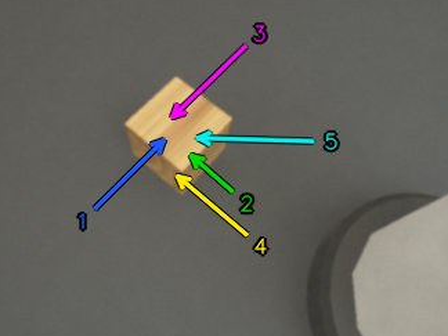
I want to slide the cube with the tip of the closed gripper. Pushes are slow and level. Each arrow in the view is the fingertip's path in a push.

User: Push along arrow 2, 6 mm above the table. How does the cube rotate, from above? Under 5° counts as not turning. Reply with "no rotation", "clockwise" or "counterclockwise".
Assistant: no rotation
